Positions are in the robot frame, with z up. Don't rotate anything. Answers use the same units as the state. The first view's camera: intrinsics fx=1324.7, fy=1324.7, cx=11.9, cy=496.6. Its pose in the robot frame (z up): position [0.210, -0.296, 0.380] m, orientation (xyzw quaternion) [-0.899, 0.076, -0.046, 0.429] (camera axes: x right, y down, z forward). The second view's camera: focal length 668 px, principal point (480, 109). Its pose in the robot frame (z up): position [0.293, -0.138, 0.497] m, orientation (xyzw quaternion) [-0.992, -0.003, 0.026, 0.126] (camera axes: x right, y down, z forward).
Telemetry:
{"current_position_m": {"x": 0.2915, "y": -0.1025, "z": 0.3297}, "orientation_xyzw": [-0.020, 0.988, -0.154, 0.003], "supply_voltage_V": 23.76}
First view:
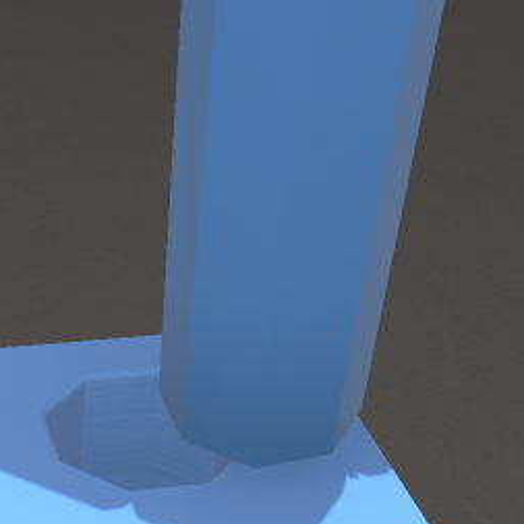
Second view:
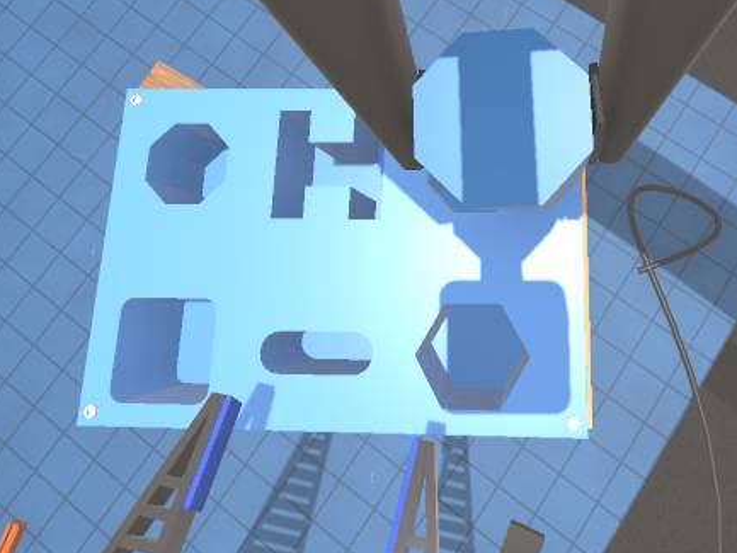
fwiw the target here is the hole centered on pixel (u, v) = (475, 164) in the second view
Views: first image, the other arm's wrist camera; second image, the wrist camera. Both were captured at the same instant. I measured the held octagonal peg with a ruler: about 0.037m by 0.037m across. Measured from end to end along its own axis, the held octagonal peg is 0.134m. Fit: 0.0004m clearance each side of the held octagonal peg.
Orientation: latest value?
[-0.020, 0.988, -0.154, 0.003]
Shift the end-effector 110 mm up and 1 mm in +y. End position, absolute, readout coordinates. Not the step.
{"x": 0.2915, "y": -0.1015, "z": 0.4397}
